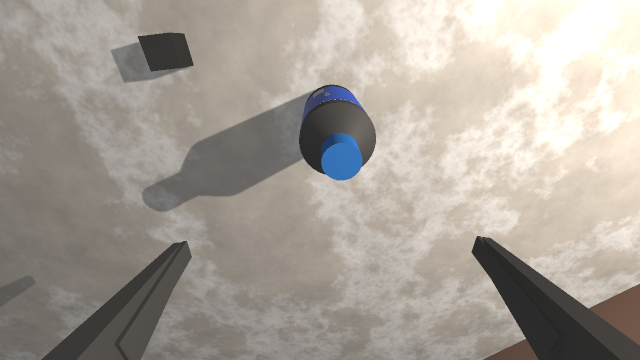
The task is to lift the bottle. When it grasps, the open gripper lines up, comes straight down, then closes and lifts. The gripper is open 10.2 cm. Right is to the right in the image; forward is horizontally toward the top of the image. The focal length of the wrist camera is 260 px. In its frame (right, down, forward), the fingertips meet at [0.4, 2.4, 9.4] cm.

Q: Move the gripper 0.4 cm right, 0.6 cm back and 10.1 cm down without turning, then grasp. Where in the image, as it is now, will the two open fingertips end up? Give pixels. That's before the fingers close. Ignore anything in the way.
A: [258, 155] and [401, 153]

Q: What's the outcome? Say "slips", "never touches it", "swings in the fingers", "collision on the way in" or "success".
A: success
